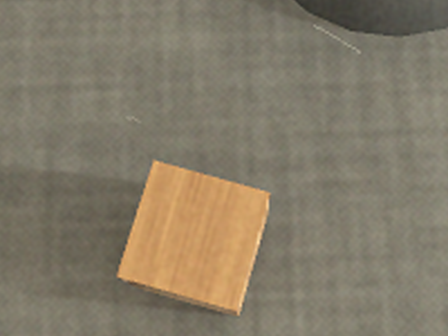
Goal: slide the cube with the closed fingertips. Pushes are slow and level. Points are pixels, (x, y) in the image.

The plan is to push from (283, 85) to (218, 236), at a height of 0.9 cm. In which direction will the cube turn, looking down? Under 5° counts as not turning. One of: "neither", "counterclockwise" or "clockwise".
clockwise
